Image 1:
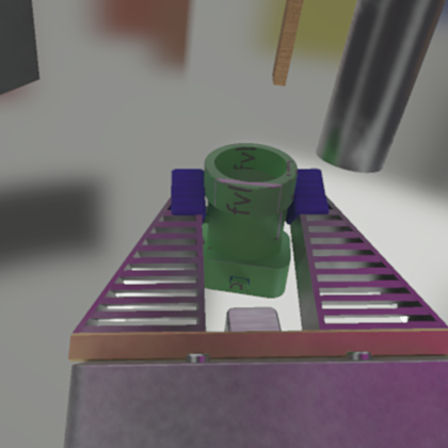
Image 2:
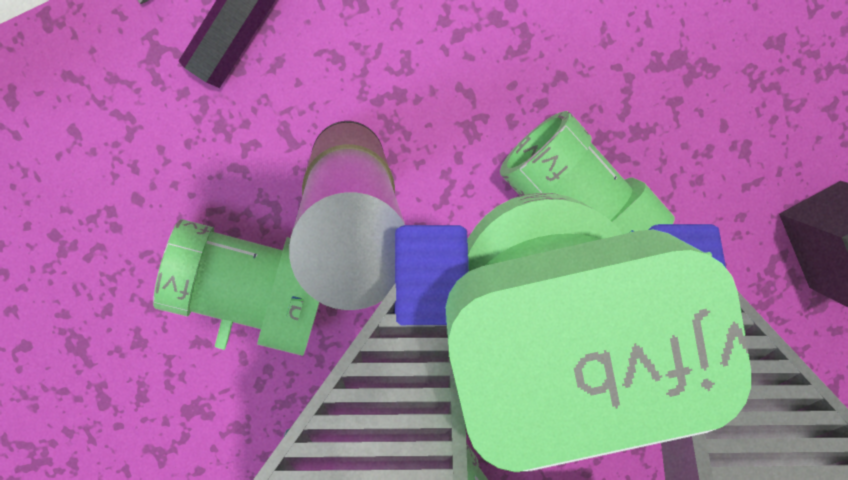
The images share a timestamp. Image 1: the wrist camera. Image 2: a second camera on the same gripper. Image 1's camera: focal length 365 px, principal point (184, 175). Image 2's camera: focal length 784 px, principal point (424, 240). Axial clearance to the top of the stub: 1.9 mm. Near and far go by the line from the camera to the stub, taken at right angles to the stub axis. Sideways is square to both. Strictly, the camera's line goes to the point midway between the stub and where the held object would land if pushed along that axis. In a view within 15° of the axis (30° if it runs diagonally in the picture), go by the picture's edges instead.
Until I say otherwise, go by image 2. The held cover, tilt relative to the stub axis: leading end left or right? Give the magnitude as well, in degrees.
right, 4°

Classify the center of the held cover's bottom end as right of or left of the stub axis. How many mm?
right, 25.6 mm

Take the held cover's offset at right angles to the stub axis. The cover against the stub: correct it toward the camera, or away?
toward the camera

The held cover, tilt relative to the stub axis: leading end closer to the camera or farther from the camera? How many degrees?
farther, 6°

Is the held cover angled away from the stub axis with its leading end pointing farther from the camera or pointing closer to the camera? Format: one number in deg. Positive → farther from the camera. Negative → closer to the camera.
+6
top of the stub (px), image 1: (348, 158)
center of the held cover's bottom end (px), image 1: (250, 163)
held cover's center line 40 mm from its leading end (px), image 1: (241, 264)
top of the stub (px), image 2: (350, 252)
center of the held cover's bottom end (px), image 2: (541, 274)
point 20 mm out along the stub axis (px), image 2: (351, 289)
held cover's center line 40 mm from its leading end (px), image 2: (593, 353)
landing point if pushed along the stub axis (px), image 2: (538, 271)
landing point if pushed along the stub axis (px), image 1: (251, 157)

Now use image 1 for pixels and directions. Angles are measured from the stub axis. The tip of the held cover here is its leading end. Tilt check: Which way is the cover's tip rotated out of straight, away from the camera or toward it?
The tip is rotated 6° toward the camera.

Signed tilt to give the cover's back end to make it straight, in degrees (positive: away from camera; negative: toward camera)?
-6°
